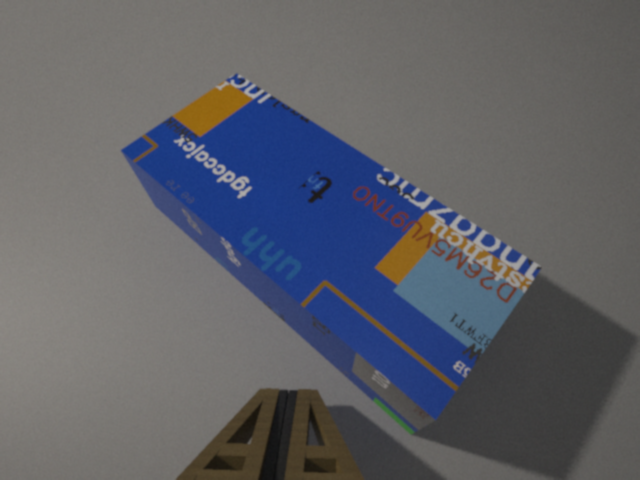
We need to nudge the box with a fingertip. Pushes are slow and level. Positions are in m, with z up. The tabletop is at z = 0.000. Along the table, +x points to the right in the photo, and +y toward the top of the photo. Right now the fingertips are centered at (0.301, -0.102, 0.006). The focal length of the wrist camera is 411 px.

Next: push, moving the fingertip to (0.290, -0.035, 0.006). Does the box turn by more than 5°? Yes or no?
Yes
